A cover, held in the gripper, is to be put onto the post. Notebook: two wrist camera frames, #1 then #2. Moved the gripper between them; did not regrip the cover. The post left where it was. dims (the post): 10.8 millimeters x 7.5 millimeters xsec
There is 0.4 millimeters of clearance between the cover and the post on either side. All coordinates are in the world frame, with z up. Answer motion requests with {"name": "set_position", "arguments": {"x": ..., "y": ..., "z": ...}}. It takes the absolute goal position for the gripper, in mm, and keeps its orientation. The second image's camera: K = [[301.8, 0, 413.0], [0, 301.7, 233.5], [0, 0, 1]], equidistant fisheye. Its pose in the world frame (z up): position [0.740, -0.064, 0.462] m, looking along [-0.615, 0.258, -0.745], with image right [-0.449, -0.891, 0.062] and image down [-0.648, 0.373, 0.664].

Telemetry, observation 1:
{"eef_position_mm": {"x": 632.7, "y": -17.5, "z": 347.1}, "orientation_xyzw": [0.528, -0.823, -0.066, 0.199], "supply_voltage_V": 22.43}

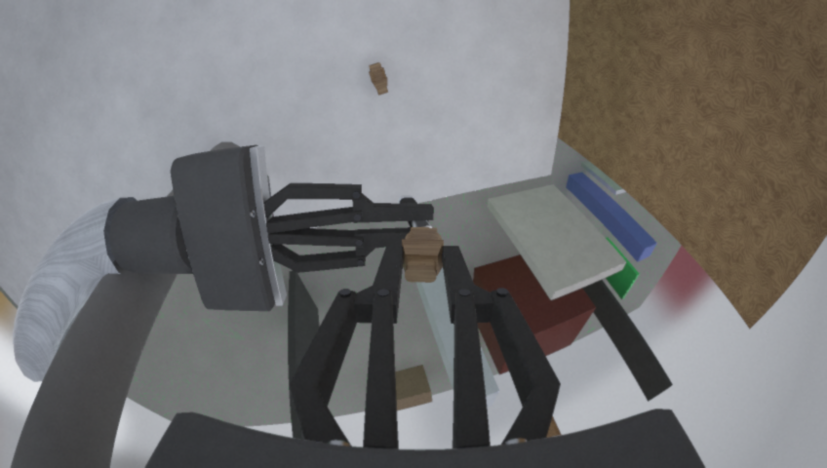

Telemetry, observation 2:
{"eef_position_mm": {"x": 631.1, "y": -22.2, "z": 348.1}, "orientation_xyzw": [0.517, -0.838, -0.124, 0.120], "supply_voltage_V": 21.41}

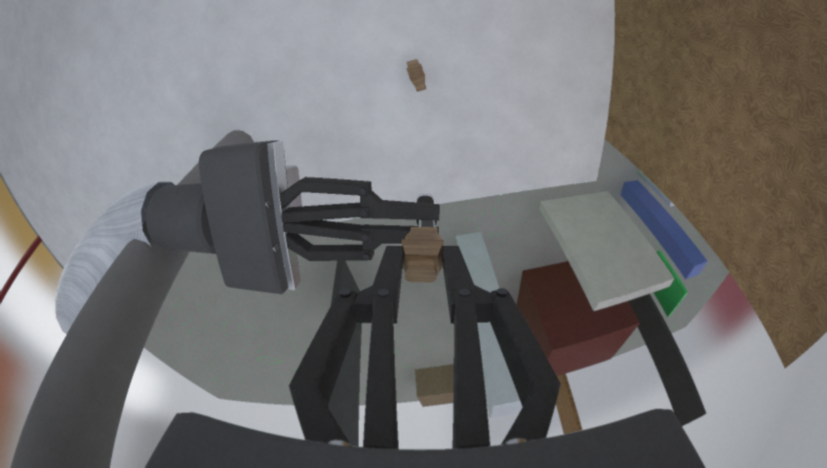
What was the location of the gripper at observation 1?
{"x": 632.7, "y": -17.5, "z": 347.1}

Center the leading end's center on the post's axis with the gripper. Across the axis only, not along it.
{"name": "set_position", "arguments": {"x": 630.2, "y": -24.3, "z": 348.2}}

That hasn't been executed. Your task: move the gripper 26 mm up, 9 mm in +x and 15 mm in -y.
{"name": "set_position", "arguments": {"x": 640.1, "y": -37.2, "z": 374.1}}
